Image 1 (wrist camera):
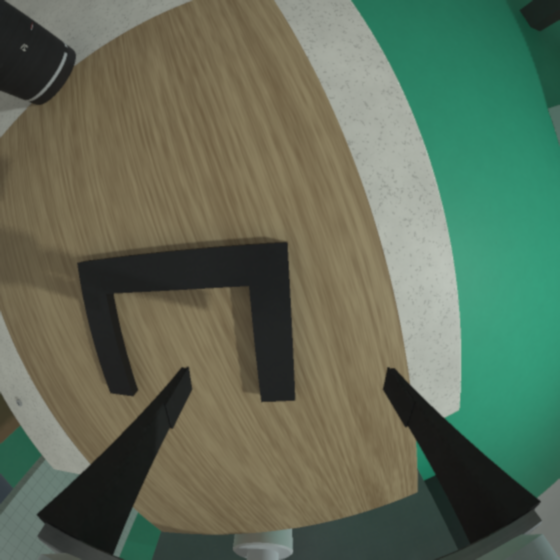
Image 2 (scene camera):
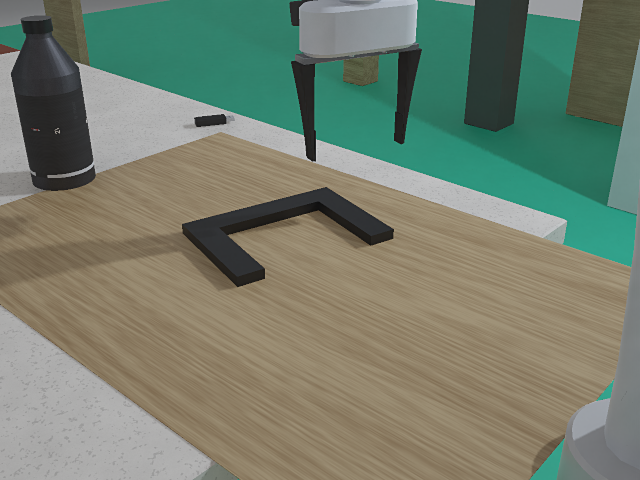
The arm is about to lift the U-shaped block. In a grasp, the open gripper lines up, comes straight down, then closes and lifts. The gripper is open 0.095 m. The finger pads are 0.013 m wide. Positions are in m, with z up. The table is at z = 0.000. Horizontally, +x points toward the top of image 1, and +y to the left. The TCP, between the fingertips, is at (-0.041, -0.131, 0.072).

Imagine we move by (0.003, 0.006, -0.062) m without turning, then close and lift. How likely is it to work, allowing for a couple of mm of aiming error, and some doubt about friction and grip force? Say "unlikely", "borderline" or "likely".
borderline
